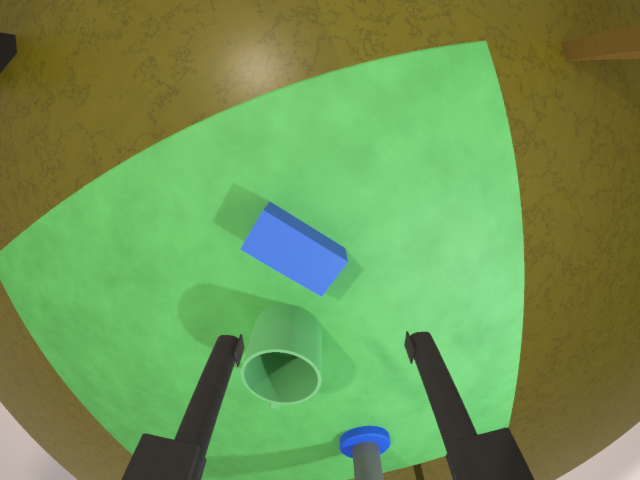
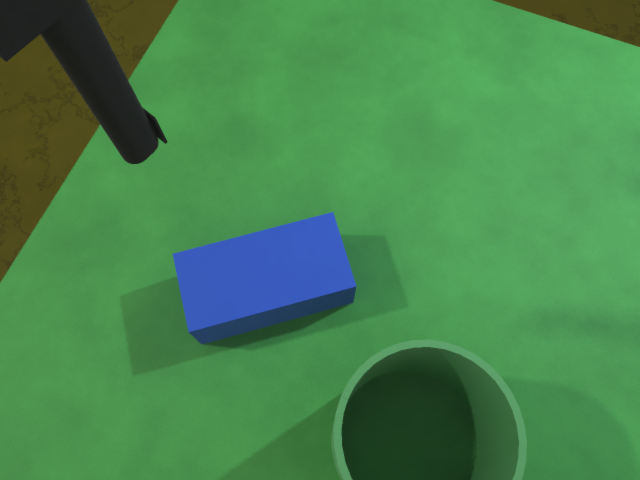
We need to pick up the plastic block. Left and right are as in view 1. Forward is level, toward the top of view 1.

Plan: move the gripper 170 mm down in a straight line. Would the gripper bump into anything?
Yes
